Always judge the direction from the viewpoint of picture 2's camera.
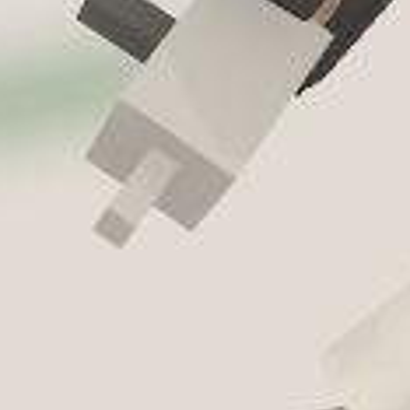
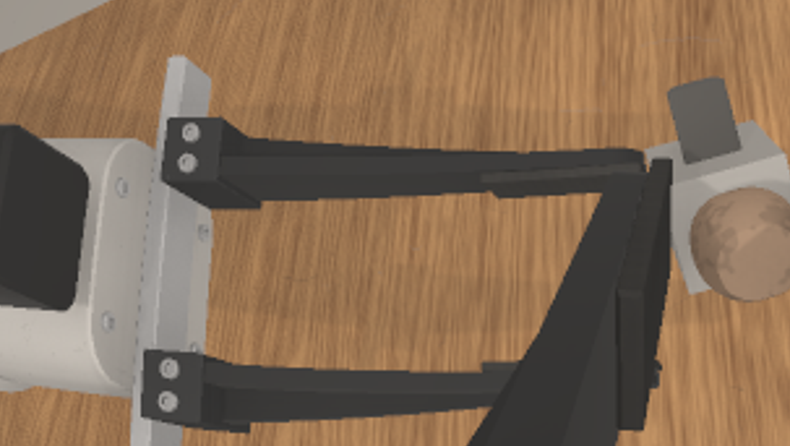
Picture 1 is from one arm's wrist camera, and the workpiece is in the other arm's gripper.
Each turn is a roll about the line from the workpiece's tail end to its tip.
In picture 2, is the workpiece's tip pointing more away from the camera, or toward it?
Away
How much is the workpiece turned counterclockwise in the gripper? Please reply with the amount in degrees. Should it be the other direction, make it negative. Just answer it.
+16
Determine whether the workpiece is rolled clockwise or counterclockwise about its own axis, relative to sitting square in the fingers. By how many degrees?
16° counterclockwise
